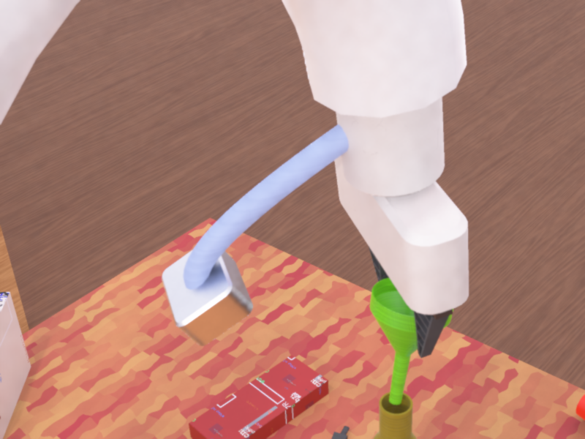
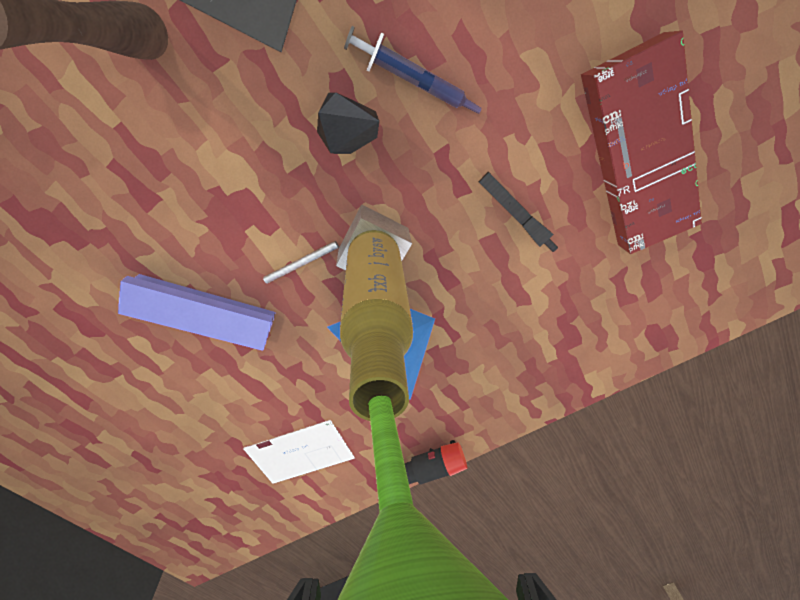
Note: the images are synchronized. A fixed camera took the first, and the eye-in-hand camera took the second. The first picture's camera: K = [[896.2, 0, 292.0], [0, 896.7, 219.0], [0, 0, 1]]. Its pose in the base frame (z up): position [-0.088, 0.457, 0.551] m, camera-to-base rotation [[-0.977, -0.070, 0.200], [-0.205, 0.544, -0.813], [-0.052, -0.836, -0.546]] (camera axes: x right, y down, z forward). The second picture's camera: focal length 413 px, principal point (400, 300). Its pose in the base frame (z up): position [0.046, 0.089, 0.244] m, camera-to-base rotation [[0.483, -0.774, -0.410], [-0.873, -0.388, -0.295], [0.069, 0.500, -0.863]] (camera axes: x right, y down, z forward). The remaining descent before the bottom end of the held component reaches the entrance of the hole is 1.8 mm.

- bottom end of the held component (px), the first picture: (395, 401)
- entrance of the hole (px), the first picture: (396, 403)
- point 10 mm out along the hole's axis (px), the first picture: (396, 391)
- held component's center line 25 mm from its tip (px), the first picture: (400, 368)
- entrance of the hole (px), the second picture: (379, 400)
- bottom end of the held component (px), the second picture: (379, 402)
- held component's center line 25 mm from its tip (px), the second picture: (390, 469)
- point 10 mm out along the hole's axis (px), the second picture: (379, 421)
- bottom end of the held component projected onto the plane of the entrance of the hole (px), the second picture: (379, 399)
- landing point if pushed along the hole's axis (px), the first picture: (395, 403)
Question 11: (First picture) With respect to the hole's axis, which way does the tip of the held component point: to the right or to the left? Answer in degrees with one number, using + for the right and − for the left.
-7
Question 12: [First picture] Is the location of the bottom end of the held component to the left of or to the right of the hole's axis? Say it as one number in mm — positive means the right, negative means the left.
-0.6
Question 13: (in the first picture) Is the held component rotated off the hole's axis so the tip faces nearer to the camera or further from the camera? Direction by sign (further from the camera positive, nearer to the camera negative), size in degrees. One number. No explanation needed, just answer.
-9
